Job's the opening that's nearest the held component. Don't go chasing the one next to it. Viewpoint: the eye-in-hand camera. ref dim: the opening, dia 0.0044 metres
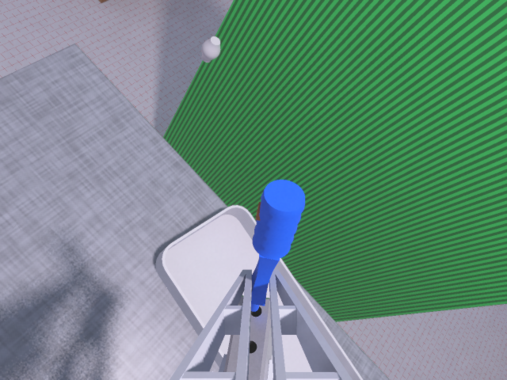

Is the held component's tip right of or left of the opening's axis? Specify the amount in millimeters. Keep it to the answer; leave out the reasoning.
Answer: 0.6 mm left

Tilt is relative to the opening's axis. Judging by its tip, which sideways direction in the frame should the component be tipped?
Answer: Right

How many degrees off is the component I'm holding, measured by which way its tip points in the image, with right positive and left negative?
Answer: -11°

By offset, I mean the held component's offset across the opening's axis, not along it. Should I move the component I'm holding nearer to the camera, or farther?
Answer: I should move it nearer.

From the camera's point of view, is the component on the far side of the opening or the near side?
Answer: The far side

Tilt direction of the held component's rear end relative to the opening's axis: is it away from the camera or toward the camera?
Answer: Toward
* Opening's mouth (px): [256, 311]
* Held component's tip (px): [253, 306]
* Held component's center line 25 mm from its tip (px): [263, 272]
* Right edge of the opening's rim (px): [261, 310]
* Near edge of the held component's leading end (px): [254, 311]
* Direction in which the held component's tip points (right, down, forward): [-0.12, 0.65, 0.75]
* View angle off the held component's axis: 26°
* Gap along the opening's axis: 2.1 mm
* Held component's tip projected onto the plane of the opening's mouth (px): [254, 309]
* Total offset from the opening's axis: 1.0 mm
